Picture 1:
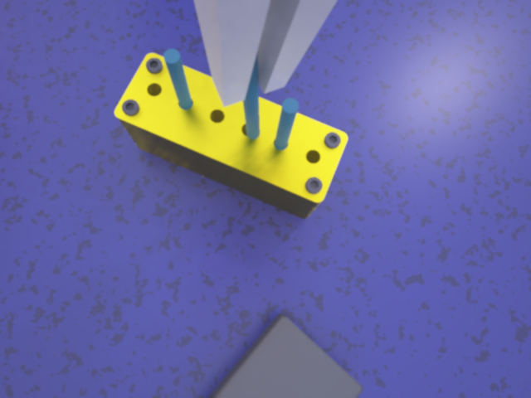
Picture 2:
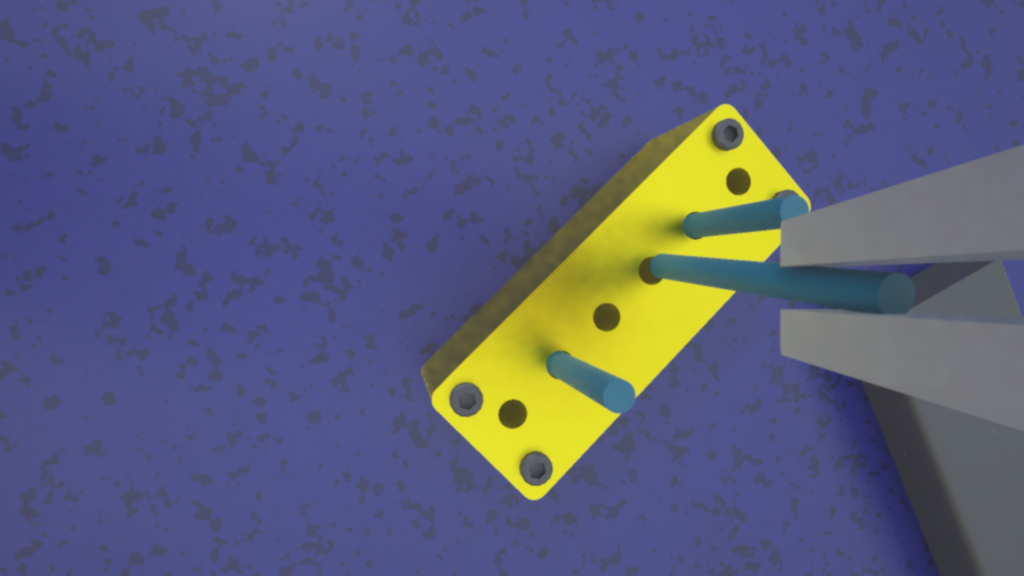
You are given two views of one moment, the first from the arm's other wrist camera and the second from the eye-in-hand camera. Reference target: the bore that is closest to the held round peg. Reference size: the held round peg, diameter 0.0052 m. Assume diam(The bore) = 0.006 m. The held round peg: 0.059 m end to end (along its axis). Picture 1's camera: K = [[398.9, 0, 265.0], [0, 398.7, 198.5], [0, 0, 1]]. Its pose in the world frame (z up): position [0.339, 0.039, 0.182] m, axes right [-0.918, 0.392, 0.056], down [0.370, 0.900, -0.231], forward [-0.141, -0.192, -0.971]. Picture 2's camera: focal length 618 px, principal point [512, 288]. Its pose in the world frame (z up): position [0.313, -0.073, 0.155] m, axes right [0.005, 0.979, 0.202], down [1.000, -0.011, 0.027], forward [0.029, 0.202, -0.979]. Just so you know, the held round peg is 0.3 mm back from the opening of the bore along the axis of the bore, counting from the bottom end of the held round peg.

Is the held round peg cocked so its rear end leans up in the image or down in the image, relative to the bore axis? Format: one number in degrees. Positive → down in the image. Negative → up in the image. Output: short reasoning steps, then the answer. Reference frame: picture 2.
Tip at [661, 266]
50 mm back along its center line: [837, 288]
If it were straight, that would be at [832, 262]
The difference has a component of 25.3 px down in the image
At about 7.73 px/mm, that's 25.3 / 7.73 = 3.3 mm
Its rear end leans asin(3.3 / 50) = 4° that way, so its tip points up in the image
Answer: +4
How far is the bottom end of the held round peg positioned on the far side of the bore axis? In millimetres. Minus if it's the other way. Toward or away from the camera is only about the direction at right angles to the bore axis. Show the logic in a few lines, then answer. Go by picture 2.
Picture 2: tip at [661, 266], bore at [651, 270]
Picture 1: tip at [253, 132], bore at [248, 129]
Let g be the gap along the axis, d the offset away from picture 2's camera, and s the offset downward in picture 2
s ≈ -1.0 mm
In picture 2 it looks 2.0 mm out along the axis: 0.41 g + 0.91 d + 0.01 s = 2.0
In picture 1 it looks -1.2 mm out along the axis: 0.39 g - 0.83 d - 0.39 s = -1.2
Solving: g = 0.3 mm, d = 2.1 mm
Answer: +2.1
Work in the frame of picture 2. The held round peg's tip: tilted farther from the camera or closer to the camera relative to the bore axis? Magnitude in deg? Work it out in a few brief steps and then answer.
If it were straight, the held round peg would be seen about 25° from end-on
It's seen about 27° from end-on
Its rear end leans 27 - 25 = 2° farther from the camera, so its tip points closer to the camera
Answer: 2 degrees closer
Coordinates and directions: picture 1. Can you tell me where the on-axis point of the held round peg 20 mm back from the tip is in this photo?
[251, 112]
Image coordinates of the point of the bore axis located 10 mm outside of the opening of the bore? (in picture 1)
[249, 118]
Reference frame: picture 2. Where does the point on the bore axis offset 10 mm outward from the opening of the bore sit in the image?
[673, 270]
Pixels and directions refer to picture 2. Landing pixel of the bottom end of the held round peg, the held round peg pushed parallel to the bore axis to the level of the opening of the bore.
[661, 266]
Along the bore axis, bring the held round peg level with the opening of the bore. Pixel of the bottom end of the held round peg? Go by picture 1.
[253, 133]
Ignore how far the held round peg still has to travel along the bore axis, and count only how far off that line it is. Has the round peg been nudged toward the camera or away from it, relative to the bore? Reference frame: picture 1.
Toward it
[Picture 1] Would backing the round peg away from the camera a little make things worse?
No
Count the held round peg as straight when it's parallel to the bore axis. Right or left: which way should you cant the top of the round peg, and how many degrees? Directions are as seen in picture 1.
Right, 3 degrees
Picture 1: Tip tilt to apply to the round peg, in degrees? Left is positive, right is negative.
+3°
